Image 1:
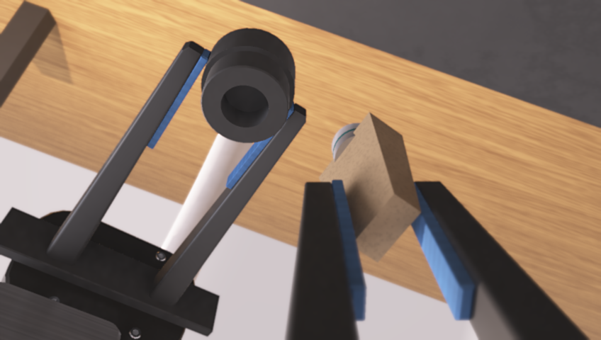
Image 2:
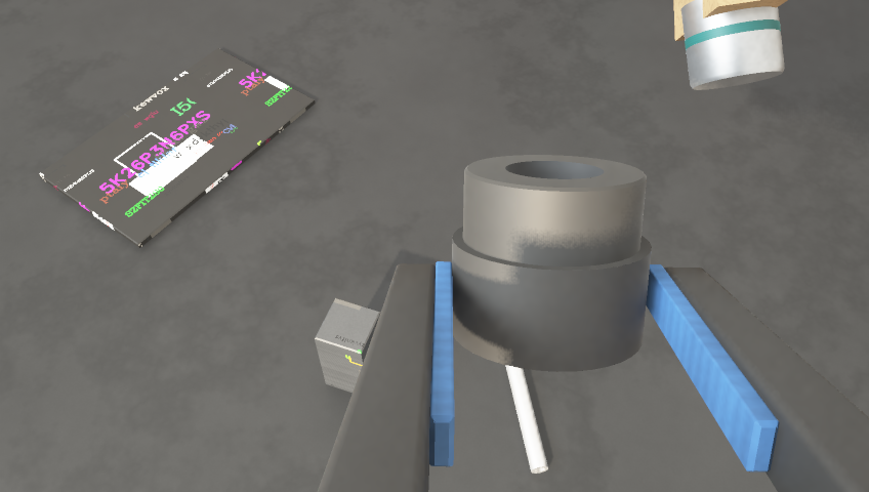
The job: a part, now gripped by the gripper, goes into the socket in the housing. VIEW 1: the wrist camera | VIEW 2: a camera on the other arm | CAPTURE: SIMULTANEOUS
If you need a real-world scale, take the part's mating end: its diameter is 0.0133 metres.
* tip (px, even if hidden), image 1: (356, 146)
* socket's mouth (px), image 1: (244, 107)
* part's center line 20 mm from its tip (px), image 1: (365, 171)
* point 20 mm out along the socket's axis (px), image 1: (237, 146)
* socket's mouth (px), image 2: (554, 169)
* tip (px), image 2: (736, 81)
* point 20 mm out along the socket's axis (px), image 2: (562, 18)
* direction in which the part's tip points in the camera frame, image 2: [0.14, 0.99, 0.04]
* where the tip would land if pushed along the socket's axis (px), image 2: (727, 156)
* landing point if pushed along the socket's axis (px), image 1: (353, 124)
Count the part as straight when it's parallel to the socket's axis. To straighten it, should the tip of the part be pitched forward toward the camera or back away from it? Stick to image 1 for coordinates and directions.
The tip should be pitched forward toward the camera.
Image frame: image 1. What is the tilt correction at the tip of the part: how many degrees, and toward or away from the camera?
16° toward the camera
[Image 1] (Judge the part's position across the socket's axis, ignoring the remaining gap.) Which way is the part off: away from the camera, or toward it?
away
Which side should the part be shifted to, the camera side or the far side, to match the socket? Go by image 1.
The camera side, 4.9 mm.
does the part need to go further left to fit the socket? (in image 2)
yes
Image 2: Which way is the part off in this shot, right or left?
It's off to the right.
